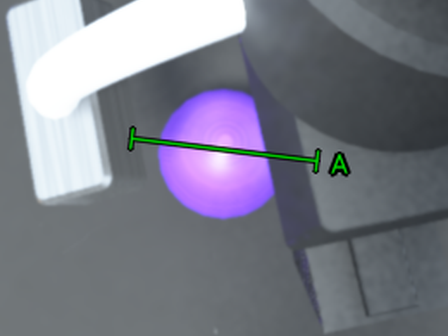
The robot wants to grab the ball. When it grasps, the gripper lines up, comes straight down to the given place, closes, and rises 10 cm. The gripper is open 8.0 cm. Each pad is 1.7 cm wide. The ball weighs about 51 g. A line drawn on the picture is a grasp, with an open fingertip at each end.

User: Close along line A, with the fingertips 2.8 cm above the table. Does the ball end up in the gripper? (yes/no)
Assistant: yes
